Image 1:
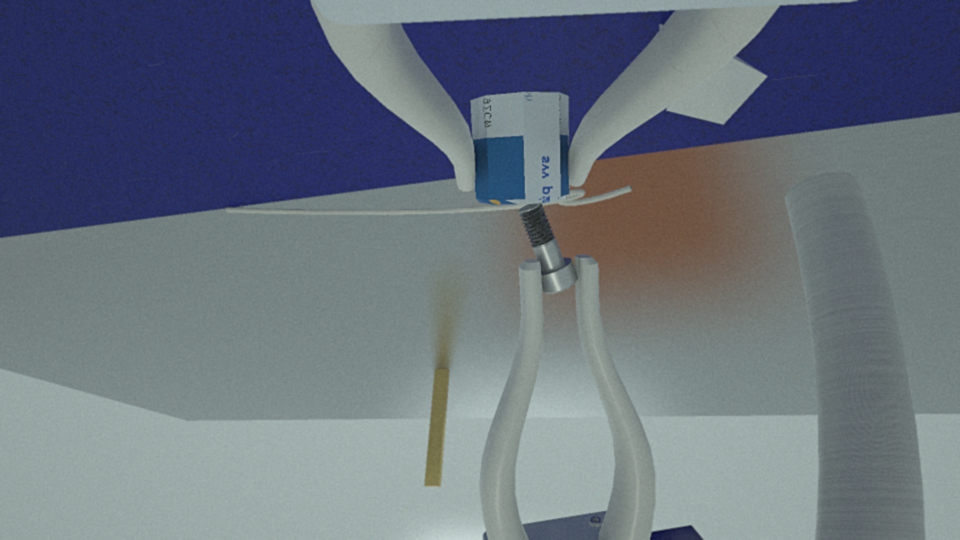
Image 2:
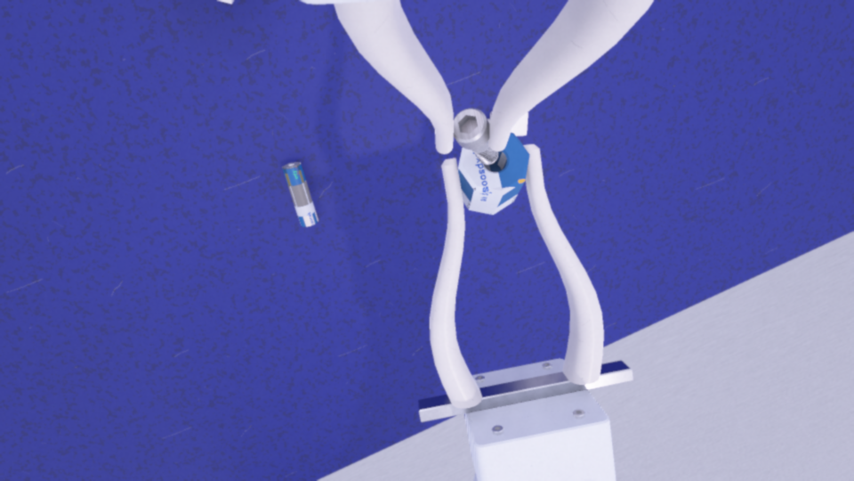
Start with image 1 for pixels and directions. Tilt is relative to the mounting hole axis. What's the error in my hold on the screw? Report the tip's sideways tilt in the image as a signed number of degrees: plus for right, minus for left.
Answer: -19.5°
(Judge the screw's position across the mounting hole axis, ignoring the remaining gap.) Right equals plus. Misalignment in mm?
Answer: 2 mm
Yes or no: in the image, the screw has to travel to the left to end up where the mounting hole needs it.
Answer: Yes
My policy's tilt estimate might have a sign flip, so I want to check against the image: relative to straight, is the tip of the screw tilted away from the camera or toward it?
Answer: The tip is tilted toward the camera.
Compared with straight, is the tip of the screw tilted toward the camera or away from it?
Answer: The tip is tilted 6.6° toward the camera.
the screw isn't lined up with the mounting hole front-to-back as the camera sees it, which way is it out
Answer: back, away from the camera
